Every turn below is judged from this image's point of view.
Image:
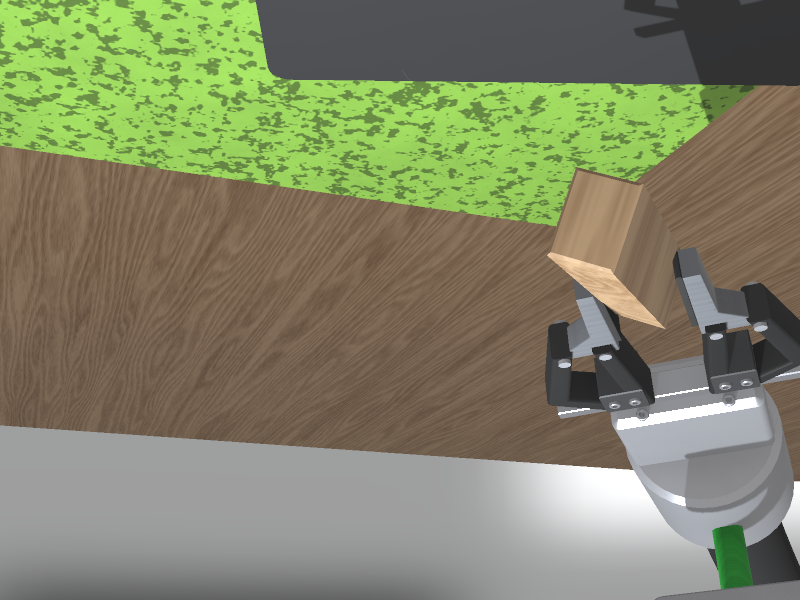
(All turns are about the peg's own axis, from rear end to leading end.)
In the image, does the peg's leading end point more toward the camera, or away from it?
toward
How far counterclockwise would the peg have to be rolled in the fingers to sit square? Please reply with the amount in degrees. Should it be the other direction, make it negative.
28.5
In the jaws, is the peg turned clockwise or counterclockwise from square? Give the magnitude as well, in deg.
28.5 degrees clockwise
